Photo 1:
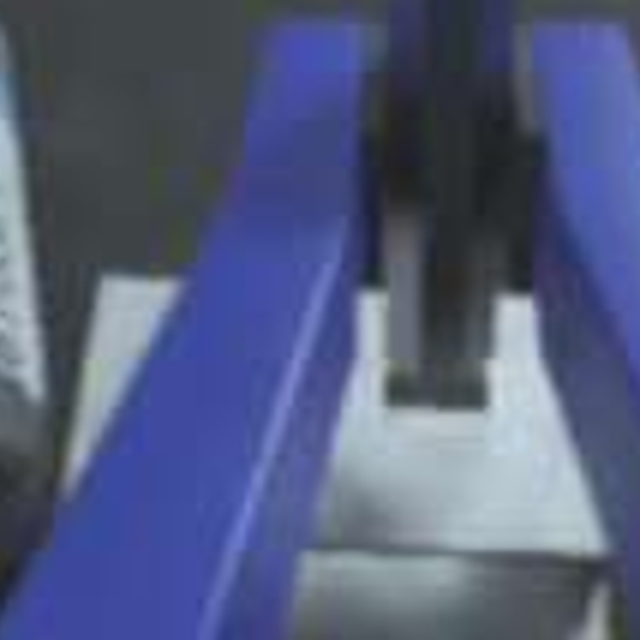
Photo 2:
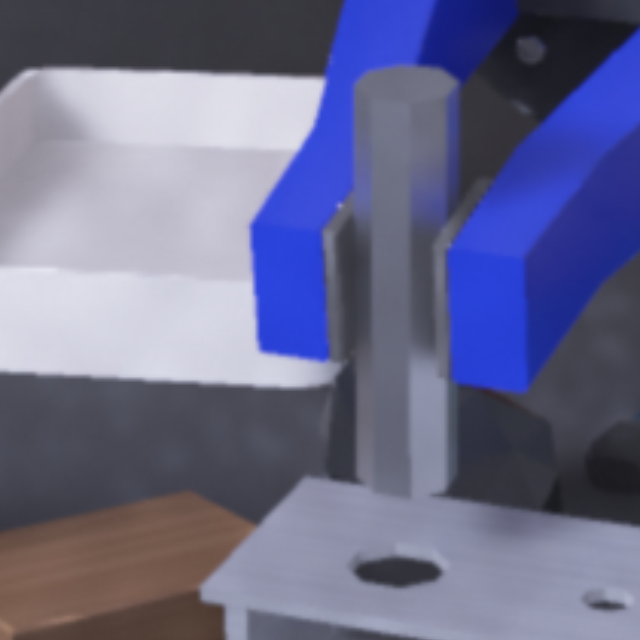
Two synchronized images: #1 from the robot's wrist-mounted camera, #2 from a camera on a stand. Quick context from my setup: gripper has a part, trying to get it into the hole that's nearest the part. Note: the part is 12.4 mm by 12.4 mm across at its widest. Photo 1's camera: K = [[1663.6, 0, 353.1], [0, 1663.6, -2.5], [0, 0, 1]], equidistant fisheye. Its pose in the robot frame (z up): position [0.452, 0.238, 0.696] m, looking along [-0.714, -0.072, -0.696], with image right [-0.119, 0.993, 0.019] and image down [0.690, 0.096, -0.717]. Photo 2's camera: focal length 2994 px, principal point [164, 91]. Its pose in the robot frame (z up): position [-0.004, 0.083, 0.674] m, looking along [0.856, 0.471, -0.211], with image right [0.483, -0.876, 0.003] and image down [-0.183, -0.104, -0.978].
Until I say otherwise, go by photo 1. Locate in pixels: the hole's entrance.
[437, 391]
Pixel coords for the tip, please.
[439, 341]
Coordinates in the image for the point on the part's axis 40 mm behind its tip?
[448, 59]
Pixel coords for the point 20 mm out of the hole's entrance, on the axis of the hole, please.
[448, 281]
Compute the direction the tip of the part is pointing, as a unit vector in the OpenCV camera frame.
[0.01, 0.82, 0.57]
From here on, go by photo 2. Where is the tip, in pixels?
[407, 474]
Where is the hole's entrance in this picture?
[398, 565]
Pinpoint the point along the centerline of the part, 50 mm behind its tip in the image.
[406, 128]
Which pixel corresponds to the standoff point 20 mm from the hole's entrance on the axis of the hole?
[396, 427]
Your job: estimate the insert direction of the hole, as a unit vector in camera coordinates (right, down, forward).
[0.03, 0.96, 0.29]
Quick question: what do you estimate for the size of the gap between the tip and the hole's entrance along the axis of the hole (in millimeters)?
12.3 mm
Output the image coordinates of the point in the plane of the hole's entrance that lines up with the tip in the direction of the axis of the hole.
[408, 558]
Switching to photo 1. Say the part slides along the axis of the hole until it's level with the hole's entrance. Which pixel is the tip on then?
[432, 406]
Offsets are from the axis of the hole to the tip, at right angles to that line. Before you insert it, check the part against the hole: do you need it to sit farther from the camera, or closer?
Farther
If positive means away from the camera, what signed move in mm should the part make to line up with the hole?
+2.4 mm
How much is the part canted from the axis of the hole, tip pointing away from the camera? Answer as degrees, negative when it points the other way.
-4
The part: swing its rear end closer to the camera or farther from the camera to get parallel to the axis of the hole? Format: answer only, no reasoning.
Closer
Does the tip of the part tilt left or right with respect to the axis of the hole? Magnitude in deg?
Right, 2 degrees
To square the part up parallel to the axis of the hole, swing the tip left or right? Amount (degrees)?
Left, 2 degrees
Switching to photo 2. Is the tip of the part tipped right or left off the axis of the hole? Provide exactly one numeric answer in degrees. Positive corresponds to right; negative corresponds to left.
0
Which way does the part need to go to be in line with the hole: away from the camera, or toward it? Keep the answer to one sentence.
It needs to go toward the camera.
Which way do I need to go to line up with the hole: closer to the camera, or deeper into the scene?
Closer to the camera.
